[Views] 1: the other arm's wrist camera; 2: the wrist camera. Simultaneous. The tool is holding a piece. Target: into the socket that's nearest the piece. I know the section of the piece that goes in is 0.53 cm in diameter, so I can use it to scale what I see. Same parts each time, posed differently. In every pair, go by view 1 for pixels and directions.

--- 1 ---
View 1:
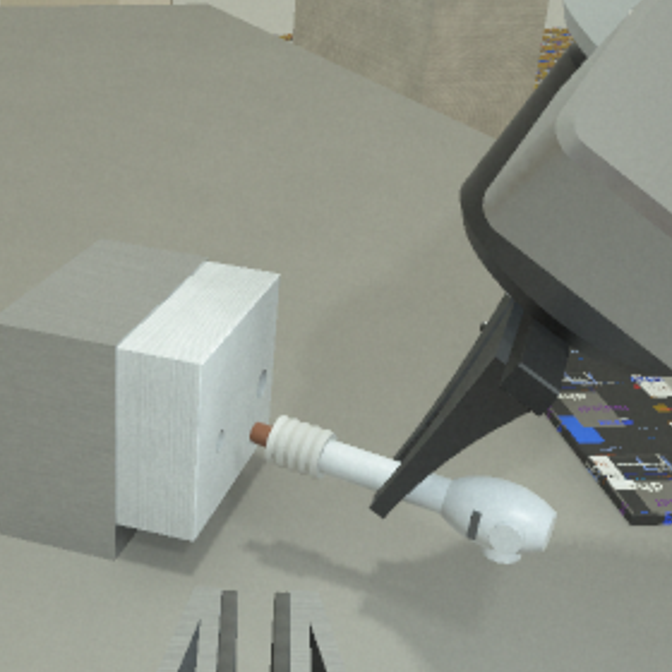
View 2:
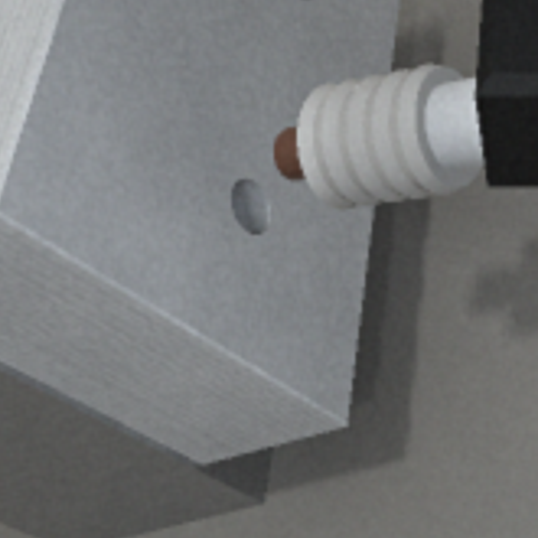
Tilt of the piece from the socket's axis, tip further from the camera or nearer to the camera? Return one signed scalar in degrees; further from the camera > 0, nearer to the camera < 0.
7

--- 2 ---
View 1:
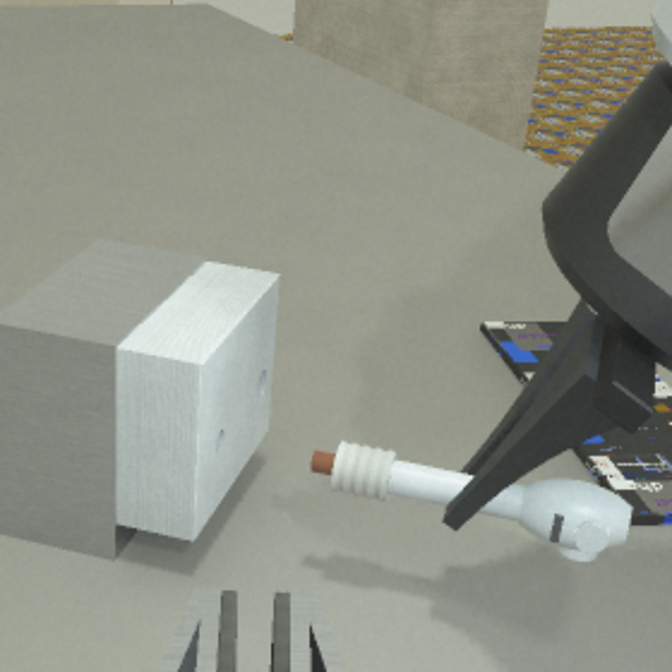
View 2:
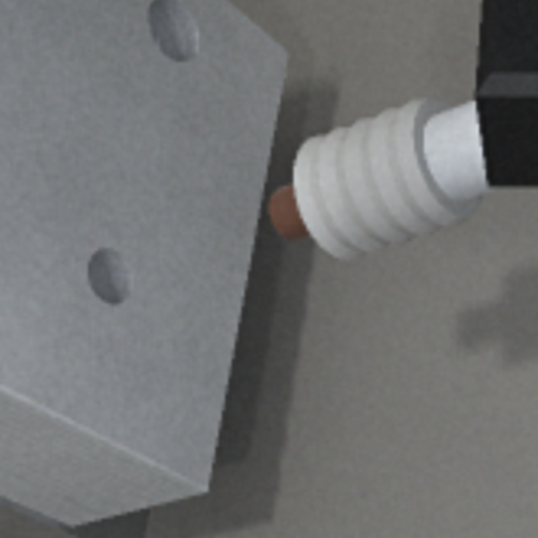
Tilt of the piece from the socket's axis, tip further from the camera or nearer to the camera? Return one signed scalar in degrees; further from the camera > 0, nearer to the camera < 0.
0

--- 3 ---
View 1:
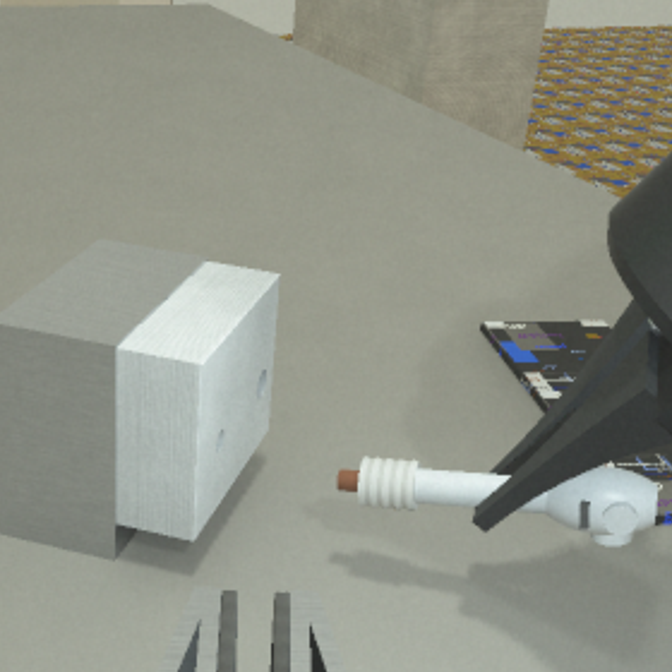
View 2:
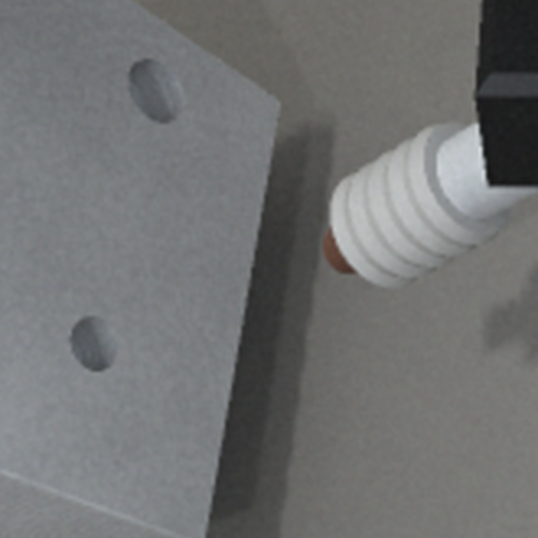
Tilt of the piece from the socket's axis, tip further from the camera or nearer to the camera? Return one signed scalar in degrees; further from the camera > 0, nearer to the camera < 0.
5

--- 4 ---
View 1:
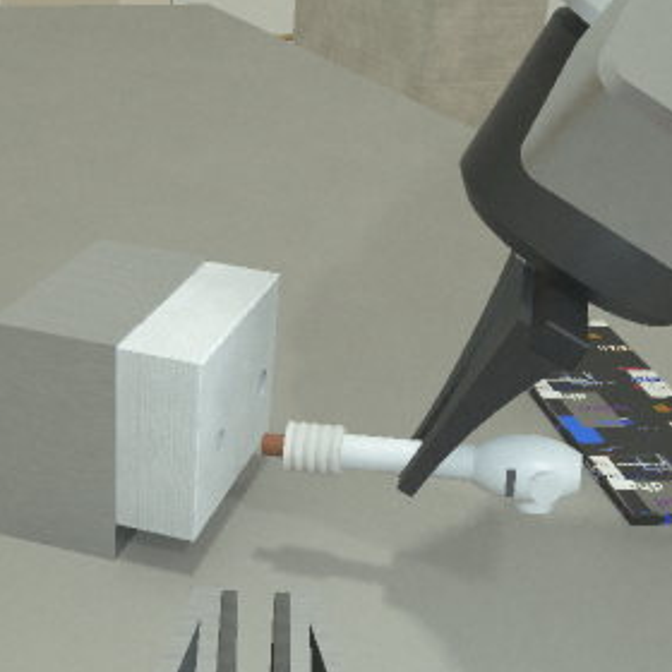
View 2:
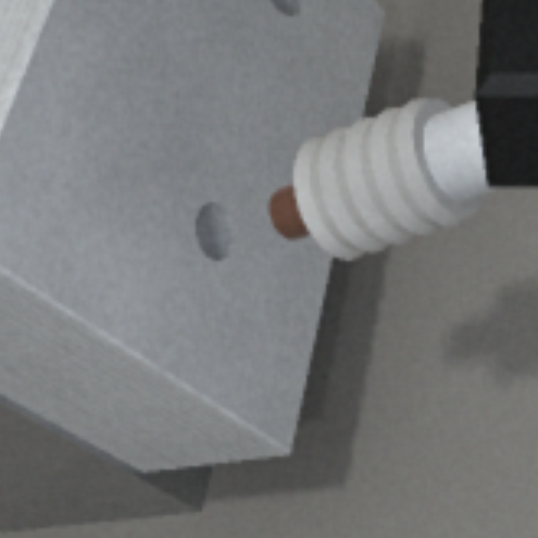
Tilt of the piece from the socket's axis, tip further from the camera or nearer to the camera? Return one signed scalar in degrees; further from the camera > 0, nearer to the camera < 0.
-2

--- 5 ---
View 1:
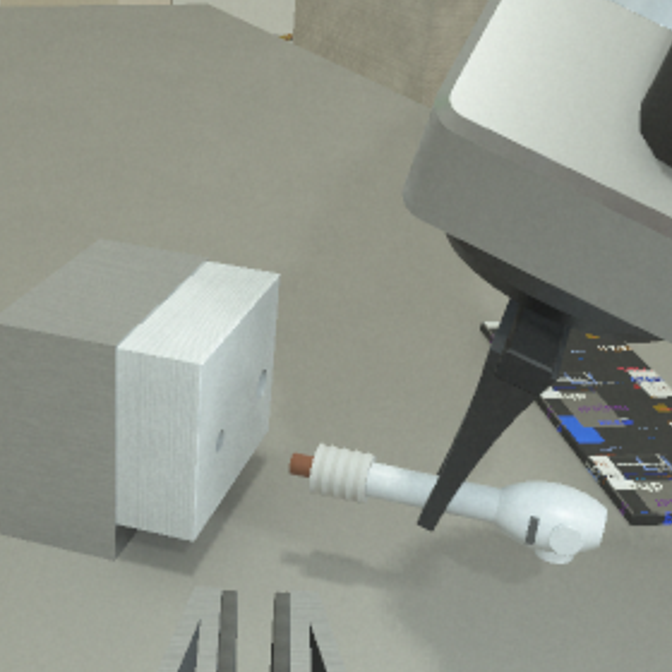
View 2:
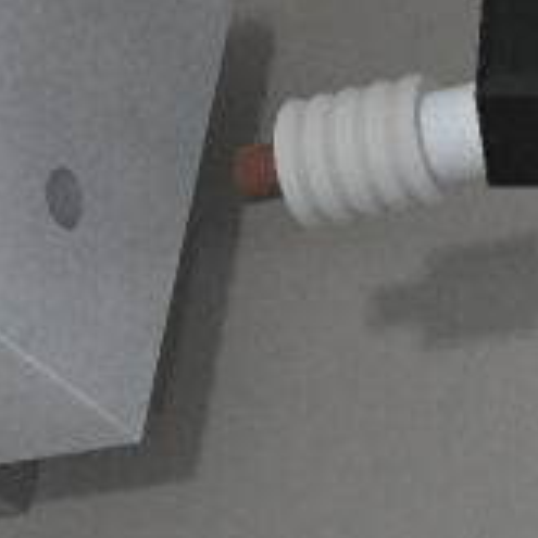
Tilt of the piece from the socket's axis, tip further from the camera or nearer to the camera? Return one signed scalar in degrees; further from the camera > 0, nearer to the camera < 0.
0

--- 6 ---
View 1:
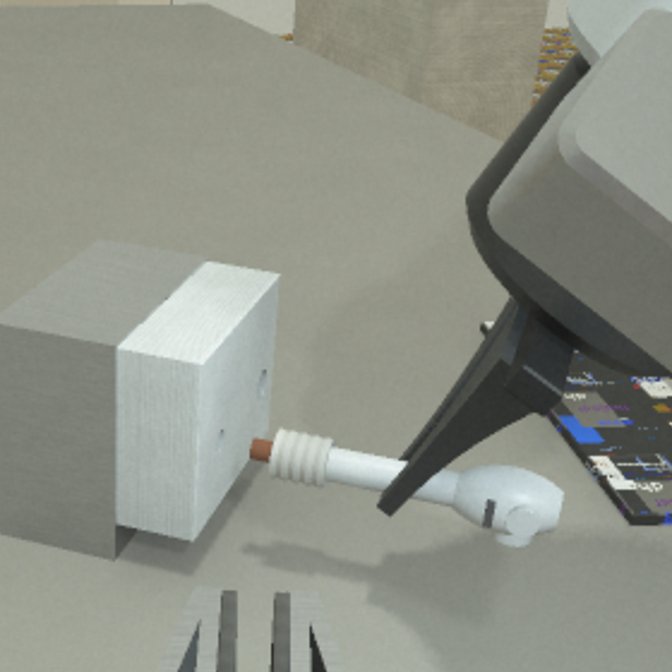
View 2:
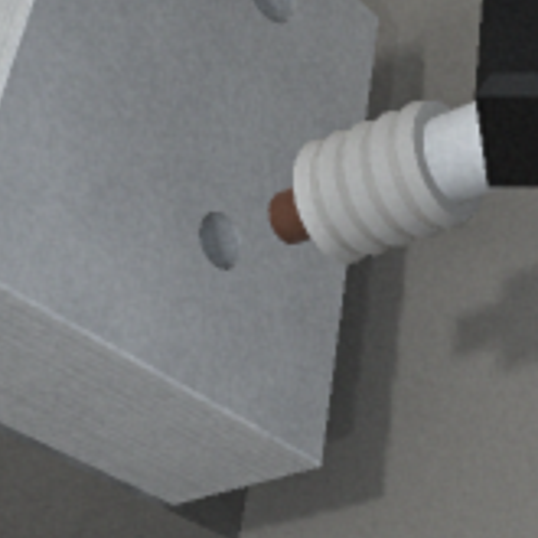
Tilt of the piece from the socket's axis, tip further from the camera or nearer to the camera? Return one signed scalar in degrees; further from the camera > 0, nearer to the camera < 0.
0
